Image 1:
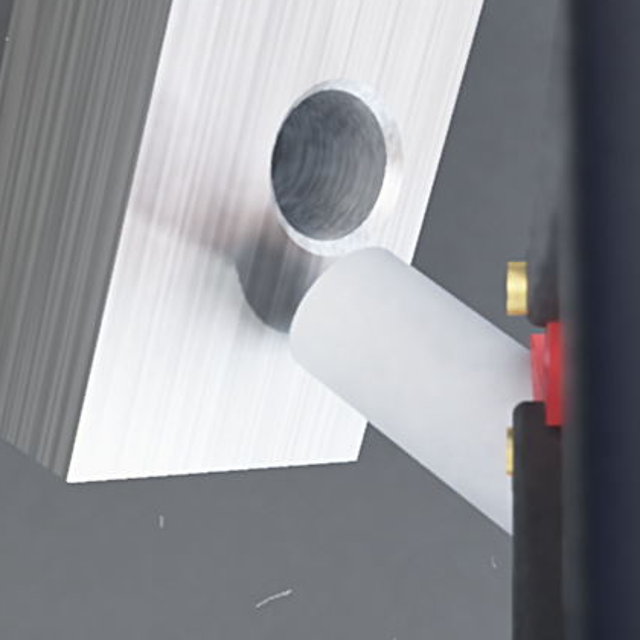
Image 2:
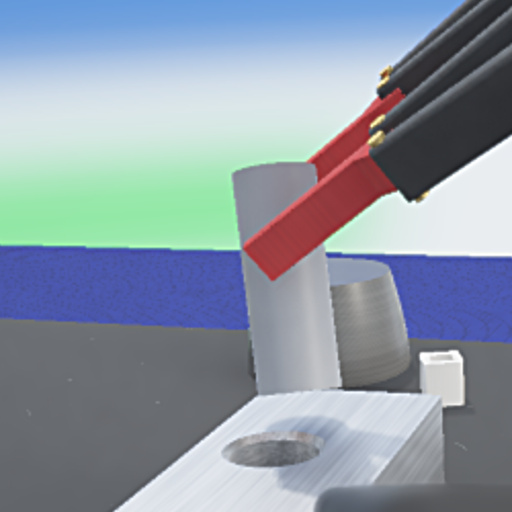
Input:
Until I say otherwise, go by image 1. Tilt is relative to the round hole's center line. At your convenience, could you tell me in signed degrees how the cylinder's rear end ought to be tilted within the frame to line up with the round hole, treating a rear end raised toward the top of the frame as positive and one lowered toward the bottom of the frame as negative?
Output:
+15°

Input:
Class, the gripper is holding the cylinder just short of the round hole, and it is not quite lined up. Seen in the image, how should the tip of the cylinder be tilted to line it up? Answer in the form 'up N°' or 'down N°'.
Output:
down 15°

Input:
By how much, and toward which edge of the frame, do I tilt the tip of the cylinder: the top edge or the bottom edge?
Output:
15° toward the bottom edge

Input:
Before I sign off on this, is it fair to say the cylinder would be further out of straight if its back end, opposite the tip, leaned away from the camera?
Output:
Yes

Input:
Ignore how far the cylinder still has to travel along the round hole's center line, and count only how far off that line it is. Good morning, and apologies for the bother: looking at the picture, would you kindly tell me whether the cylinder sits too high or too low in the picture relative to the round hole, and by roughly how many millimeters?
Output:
Too low, by 21.6 mm
